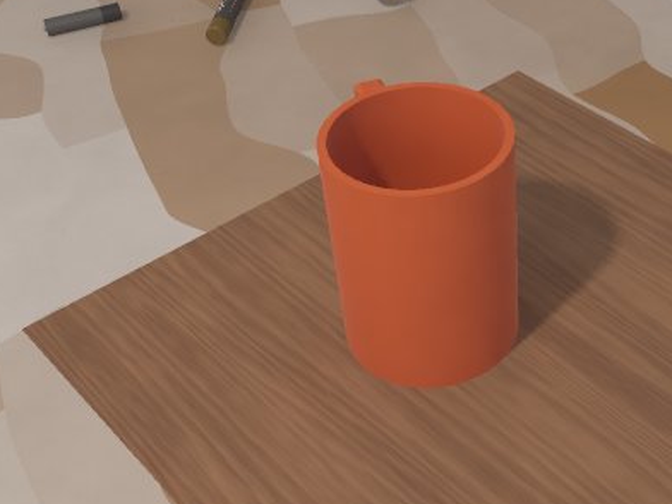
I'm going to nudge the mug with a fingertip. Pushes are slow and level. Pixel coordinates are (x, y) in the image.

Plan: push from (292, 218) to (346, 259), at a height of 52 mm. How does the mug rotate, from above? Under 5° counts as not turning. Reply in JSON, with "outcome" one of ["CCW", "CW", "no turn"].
{"outcome": "CCW"}
